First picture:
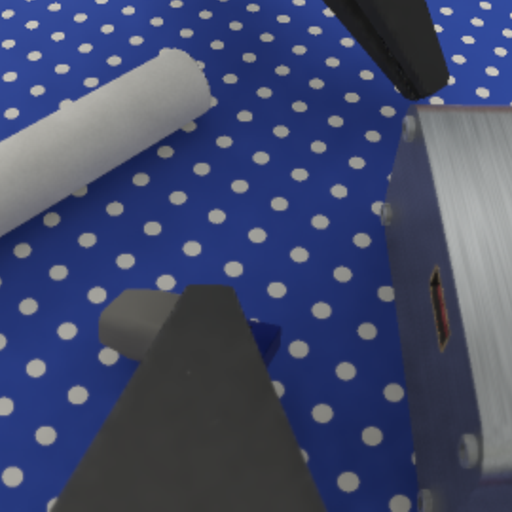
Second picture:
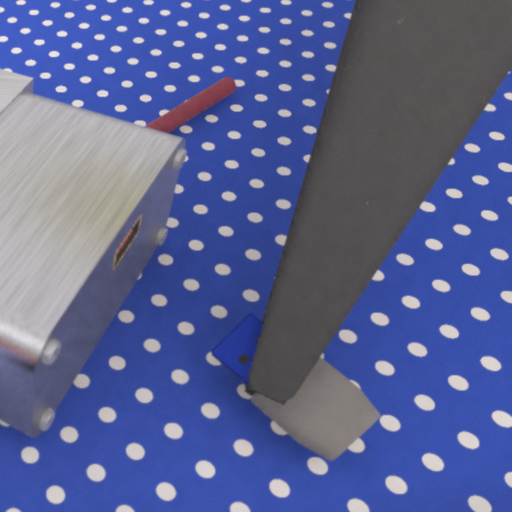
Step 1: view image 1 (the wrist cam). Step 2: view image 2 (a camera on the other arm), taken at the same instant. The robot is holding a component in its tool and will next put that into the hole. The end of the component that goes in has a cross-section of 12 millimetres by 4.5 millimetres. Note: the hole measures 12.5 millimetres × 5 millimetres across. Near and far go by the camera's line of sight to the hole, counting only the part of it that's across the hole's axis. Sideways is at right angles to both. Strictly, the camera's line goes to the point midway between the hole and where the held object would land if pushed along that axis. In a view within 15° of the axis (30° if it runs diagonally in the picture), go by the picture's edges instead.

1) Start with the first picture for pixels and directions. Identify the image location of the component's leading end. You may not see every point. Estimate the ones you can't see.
x=271, y=352
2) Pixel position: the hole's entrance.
x=439, y=308
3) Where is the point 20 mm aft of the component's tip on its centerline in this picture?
x=165, y=328
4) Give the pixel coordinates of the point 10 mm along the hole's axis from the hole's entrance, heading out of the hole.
x=378, y=309
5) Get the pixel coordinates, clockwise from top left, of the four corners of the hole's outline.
x=436, y=267, x=449, y=333, x=441, y=348, x=430, y=284
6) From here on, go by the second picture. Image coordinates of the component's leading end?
x=230, y=333
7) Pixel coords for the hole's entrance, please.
x=127, y=242
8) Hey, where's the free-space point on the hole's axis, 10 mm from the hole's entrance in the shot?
x=171, y=259
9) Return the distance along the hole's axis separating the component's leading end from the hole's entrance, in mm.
26.1
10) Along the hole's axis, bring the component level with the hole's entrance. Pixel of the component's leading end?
x=118, y=287
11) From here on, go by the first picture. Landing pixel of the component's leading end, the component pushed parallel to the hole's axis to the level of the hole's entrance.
x=418, y=349
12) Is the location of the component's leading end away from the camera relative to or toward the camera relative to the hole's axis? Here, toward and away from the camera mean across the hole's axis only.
away
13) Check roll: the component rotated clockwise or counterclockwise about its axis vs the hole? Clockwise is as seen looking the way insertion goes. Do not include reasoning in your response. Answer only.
counterclockwise
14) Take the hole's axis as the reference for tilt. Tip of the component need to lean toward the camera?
No
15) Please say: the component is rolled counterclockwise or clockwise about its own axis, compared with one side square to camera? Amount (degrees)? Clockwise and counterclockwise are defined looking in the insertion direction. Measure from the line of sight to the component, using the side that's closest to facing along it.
33.6 degrees clockwise
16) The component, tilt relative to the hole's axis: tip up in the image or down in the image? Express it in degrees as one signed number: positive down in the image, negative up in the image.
10.8
